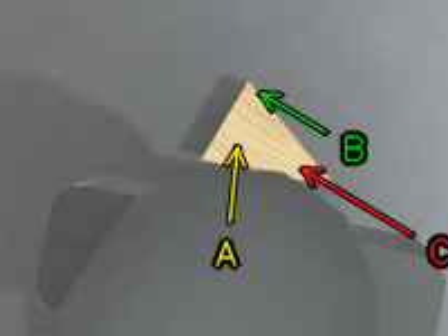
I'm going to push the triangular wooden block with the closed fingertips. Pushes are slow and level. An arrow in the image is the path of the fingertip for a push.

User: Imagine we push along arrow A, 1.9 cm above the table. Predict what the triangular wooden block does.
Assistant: It slides, and turns clockwise by about 15° (seen from above).
